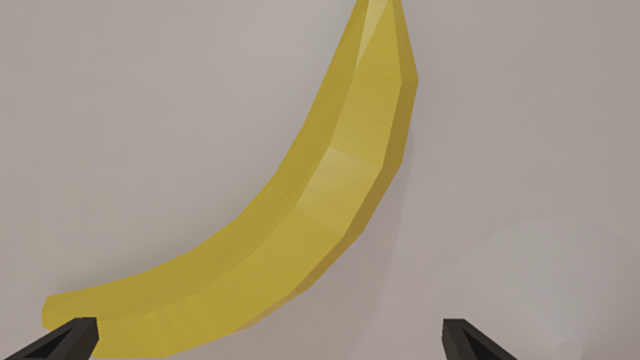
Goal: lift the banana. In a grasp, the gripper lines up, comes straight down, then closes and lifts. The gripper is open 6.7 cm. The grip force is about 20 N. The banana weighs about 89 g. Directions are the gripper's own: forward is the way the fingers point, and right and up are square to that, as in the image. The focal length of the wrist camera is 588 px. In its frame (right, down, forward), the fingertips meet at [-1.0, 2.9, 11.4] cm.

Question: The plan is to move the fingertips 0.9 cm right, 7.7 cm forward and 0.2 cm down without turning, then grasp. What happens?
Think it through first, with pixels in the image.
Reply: Open fingertips: [214, 197] and [424, 198]
Their height above the table: 0.9 cm
Way in: clear.
The fingers overlap it by 2.0 cm from their tips.
Width at the pads: 4.3 cm
Once gripped, the pads press on it about 20° from head-on.
Weight: about 89 g
Center of mass: [256, 234], 2.1 cm horizontally from the middle of where it's gripped
The pads can hold that.
Answer: It's held firmly, and lifts cleanly.
